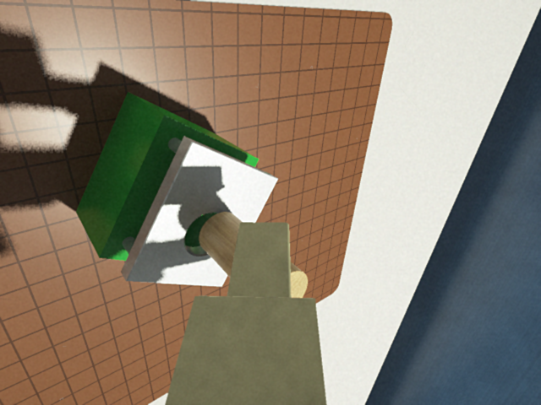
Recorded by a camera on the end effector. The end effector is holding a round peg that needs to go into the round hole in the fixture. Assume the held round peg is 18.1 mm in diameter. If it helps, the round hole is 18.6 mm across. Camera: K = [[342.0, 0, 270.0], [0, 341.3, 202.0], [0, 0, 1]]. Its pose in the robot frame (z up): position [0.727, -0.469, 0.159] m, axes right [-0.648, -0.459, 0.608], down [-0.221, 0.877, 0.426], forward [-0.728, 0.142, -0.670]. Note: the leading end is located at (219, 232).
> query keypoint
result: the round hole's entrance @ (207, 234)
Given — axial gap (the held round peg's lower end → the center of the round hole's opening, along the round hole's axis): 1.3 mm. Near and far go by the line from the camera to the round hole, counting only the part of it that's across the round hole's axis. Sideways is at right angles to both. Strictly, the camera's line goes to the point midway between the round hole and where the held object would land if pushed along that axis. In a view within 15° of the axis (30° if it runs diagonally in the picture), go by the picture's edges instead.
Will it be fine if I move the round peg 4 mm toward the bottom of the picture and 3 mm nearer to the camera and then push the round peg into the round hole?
Yes. It's already straight, so go ahead.
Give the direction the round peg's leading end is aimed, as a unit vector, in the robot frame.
[0.00, 0.00, -1.00]
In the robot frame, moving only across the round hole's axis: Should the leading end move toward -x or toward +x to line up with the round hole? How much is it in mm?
+x, 4 mm
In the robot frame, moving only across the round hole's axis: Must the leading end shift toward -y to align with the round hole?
No
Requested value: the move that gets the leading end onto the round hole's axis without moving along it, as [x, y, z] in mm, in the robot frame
[4.1, 2.6, 0.0]
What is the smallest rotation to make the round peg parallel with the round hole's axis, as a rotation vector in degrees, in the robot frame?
[0, 0, 0]
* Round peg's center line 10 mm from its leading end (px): (233, 245)
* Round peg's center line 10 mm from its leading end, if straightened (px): (233, 245)
